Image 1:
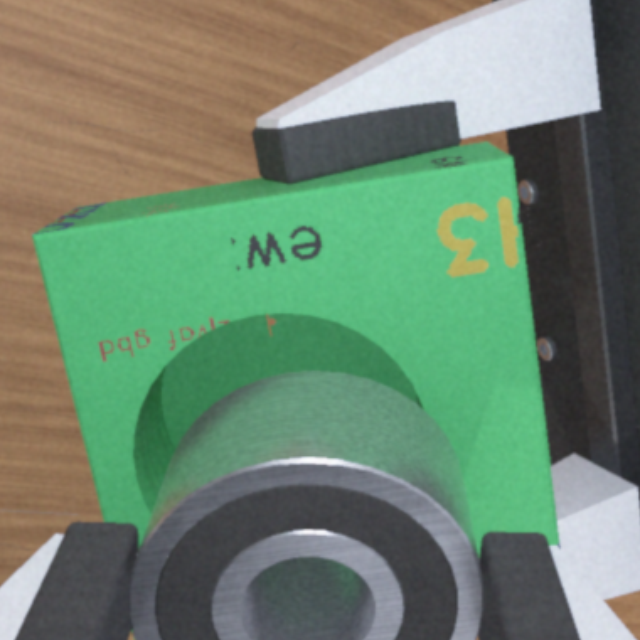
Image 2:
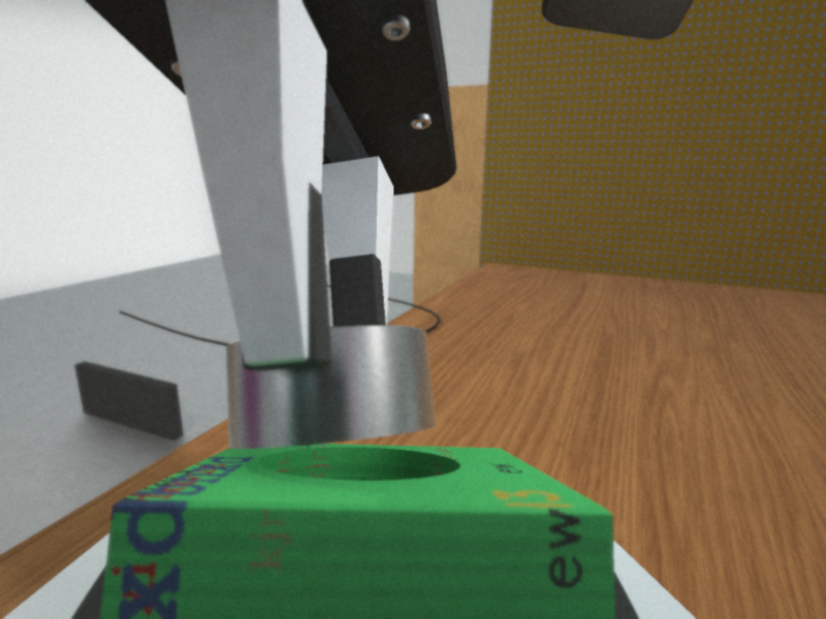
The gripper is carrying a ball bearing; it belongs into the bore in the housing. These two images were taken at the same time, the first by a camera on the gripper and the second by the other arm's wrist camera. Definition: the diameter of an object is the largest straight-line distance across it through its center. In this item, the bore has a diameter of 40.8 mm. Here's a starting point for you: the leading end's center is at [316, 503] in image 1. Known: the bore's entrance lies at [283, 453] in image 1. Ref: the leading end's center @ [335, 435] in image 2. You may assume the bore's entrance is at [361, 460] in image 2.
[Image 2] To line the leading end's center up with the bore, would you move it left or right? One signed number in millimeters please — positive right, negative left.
+5.4
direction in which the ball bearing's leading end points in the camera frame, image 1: [-0.05, -0.33, 0.94]
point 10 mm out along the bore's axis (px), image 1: [278, 490]
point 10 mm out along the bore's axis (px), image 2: [363, 411]
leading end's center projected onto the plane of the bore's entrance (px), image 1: [317, 482]
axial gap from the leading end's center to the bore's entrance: 5.4 mm
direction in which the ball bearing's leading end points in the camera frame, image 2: [0.09, 0.98, -0.17]
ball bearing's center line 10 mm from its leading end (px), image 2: [332, 384]
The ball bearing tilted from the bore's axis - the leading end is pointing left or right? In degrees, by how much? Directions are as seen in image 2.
7° right
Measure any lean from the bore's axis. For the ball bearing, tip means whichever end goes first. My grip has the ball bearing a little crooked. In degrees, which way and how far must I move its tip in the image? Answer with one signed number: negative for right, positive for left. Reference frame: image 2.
7°
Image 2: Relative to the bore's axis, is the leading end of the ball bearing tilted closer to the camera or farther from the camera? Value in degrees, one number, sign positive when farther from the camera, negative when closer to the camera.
-3
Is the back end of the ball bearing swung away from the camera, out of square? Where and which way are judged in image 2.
Yes
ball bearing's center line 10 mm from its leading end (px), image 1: [312, 555]
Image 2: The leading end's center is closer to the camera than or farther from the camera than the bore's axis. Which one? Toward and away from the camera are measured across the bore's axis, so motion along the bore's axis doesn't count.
closer
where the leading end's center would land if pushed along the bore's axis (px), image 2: [334, 463]
